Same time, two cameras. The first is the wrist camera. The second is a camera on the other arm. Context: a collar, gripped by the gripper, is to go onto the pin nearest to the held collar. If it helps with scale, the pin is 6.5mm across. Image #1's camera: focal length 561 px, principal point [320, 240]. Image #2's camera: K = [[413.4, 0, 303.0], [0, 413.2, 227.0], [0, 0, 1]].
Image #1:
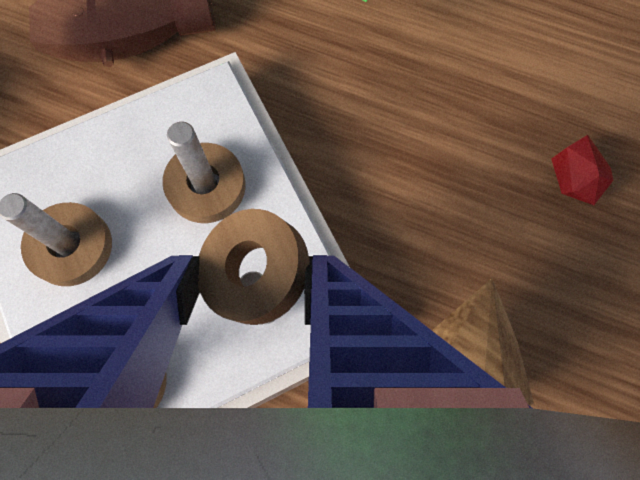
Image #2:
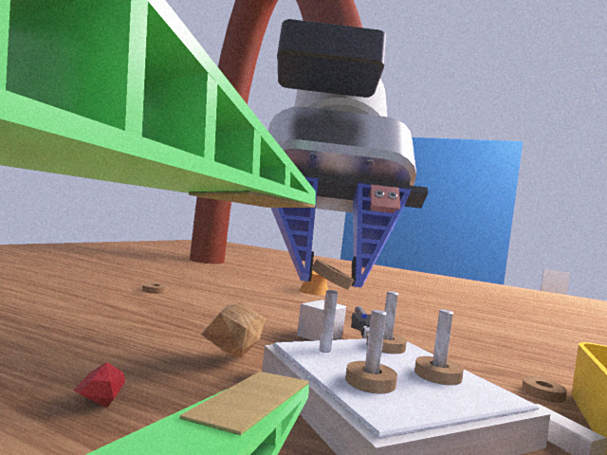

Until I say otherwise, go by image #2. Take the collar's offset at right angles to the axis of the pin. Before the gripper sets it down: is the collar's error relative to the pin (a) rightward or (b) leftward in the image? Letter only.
b

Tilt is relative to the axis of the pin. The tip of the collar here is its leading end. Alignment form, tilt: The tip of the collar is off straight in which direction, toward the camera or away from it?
The tip is off straight by 2.9° toward the camera.

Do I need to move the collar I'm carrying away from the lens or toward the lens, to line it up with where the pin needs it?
I need to move it away from the lens.

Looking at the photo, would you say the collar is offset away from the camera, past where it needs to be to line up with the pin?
No

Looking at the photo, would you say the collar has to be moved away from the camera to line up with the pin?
Yes

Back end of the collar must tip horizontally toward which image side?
Left

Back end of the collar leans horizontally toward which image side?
Right
